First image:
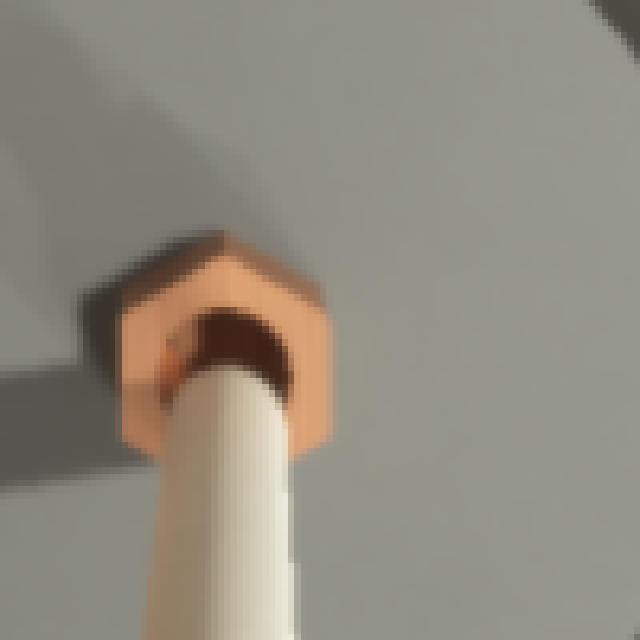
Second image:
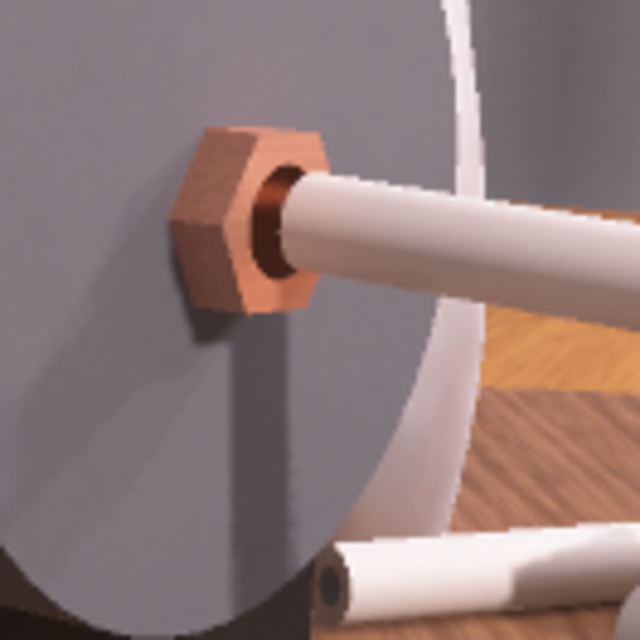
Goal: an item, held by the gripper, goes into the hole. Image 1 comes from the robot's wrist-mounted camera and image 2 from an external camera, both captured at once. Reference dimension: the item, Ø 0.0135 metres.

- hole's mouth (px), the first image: (224, 376)
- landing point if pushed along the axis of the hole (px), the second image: (307, 221)
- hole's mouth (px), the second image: (283, 222)

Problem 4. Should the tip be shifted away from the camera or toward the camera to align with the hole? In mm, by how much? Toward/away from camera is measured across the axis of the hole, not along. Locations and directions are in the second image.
toward, 5.5 mm
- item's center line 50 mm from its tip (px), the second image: (621, 275)
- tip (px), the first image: (225, 427)
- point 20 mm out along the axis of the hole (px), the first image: (228, 455)
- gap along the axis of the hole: 0.4 mm
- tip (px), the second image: (309, 221)
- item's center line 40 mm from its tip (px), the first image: (218, 611)
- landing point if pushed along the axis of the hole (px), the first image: (225, 425)
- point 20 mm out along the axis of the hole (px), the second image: (405, 238)
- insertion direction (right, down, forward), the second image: [-0.85, -0.05, 0.53]
